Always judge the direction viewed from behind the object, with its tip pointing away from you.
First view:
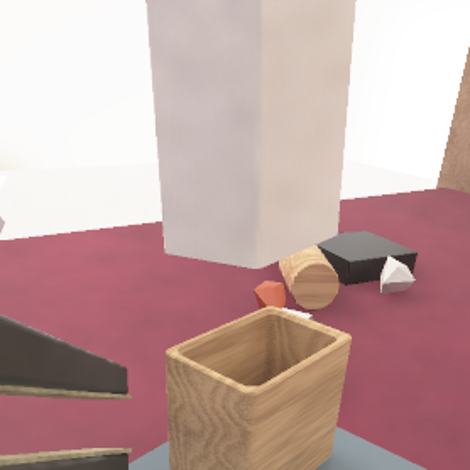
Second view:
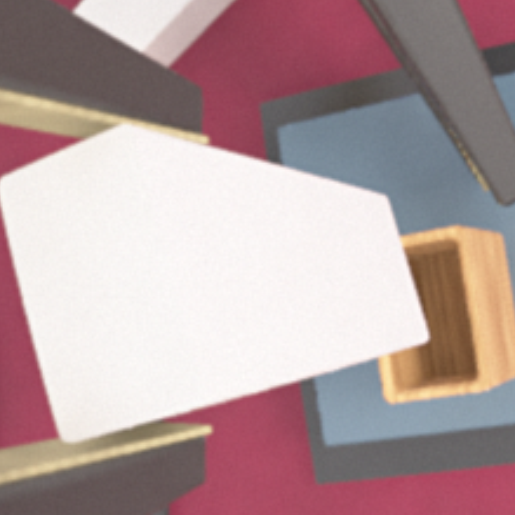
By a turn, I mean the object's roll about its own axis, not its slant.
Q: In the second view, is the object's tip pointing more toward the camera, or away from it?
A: away
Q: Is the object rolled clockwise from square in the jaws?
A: no
